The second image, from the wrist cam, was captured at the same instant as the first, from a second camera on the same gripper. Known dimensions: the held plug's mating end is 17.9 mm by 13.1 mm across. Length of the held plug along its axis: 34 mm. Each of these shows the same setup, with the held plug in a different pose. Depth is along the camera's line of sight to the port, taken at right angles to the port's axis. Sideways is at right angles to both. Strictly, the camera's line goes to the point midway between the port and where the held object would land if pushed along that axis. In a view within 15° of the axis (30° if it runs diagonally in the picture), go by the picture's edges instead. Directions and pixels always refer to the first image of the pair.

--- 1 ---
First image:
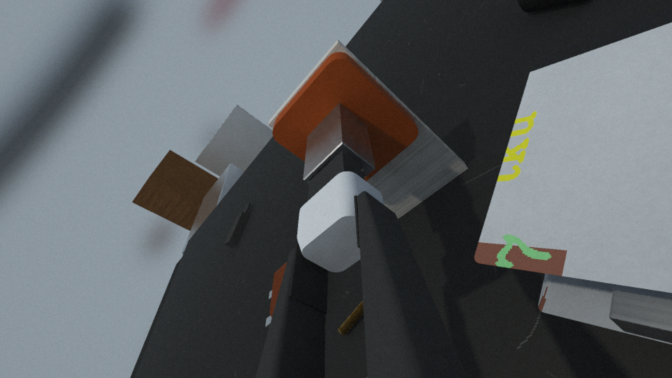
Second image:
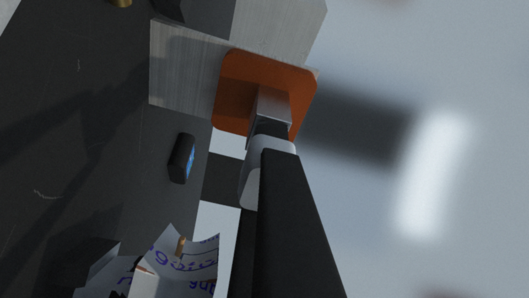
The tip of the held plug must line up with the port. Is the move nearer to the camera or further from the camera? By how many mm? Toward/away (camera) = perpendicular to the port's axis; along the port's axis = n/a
0 mm
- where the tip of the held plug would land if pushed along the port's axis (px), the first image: (338, 174)
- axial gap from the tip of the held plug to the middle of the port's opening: 1 mm

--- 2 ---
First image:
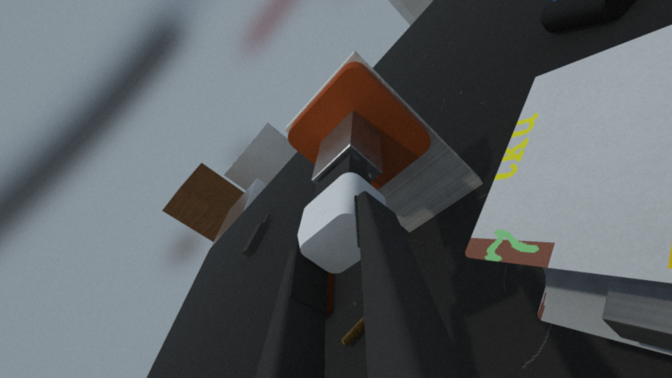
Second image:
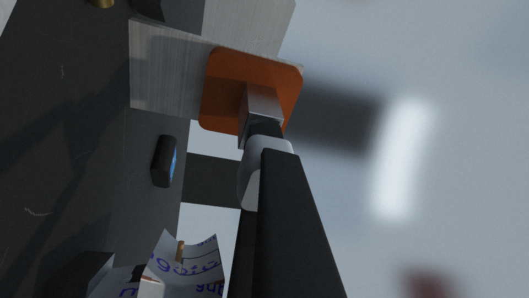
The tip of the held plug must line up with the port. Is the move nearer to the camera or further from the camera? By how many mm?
0 mm
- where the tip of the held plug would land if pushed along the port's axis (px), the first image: (346, 176)
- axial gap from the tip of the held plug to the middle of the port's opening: 3 mm

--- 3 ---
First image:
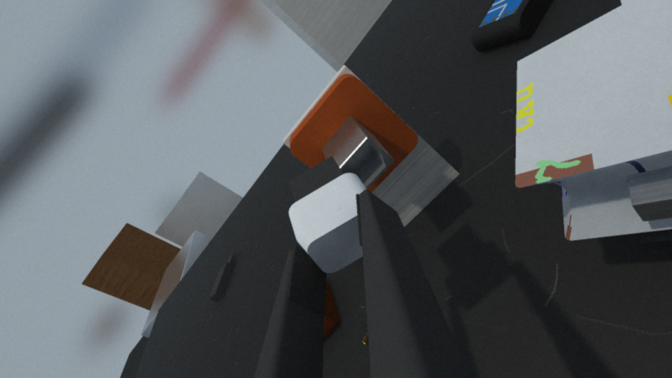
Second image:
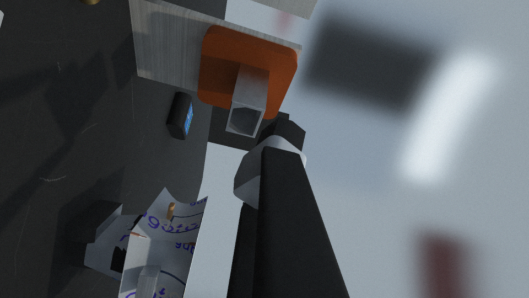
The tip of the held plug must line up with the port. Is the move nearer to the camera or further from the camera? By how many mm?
9 mm further
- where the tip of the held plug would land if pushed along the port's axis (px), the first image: (314, 167)
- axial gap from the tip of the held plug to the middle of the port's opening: 13 mm

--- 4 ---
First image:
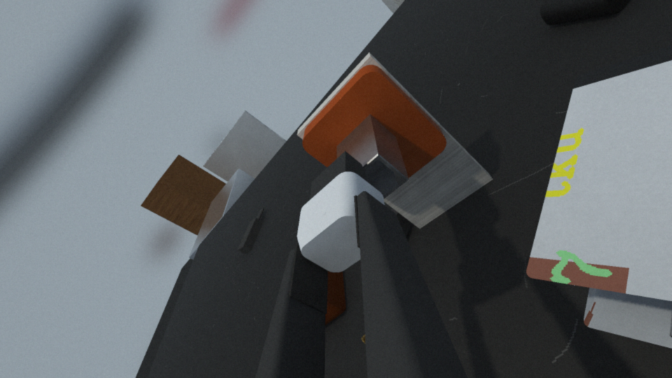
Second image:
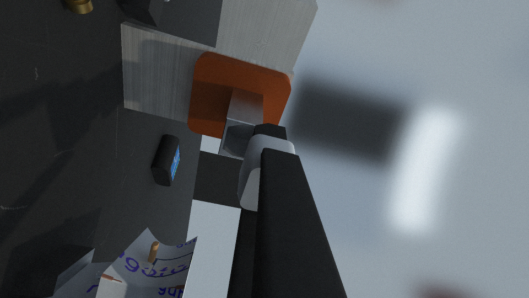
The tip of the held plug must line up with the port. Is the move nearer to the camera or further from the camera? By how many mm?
5 mm further
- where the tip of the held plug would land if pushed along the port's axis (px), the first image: (341, 176)
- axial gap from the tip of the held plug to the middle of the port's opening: 0 mm

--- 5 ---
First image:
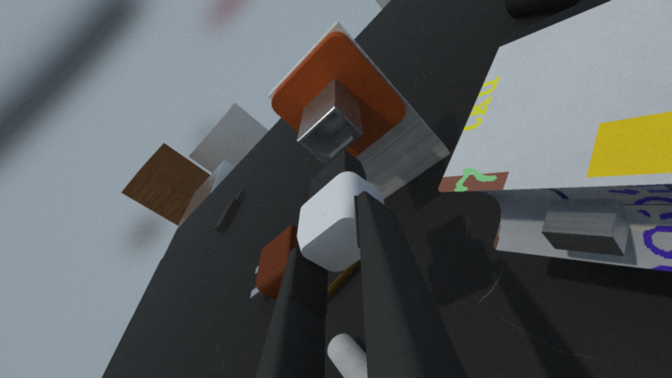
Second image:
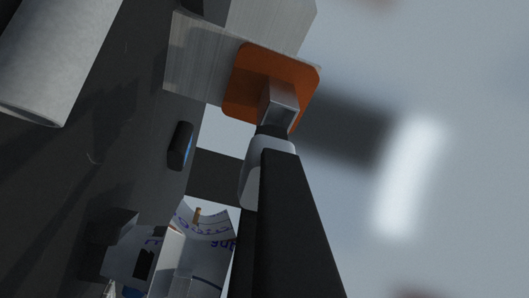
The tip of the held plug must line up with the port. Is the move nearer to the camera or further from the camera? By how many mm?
4 mm nearer
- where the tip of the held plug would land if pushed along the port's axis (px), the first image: (340, 147)
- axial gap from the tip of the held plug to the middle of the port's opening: 20 mm

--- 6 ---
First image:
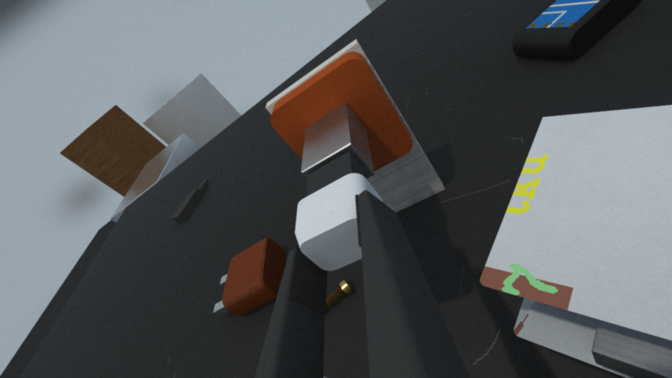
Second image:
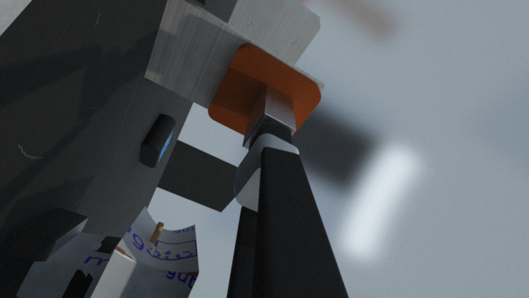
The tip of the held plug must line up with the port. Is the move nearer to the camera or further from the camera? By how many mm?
0 mm
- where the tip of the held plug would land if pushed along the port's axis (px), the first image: (338, 173)
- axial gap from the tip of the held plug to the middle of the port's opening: 1 mm
